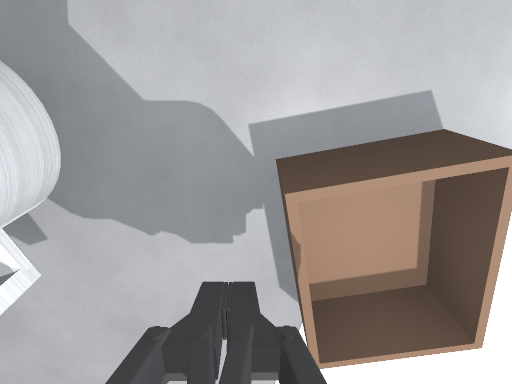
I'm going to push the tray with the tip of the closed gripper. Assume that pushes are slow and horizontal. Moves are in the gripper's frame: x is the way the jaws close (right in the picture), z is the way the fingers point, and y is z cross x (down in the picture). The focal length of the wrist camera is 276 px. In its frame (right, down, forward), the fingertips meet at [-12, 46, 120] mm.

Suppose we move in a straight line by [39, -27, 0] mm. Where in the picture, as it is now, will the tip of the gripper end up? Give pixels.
[326, 244]

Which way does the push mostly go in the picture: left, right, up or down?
right

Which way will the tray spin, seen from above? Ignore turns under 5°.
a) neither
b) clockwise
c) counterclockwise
b

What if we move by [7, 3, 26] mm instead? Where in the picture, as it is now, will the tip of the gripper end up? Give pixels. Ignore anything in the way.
[245, 263]

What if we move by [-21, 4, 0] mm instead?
[182, 303]

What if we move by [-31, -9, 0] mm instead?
[154, 280]

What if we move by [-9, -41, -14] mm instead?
[195, 234]

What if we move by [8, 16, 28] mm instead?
[248, 280]

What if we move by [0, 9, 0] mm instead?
[229, 311]
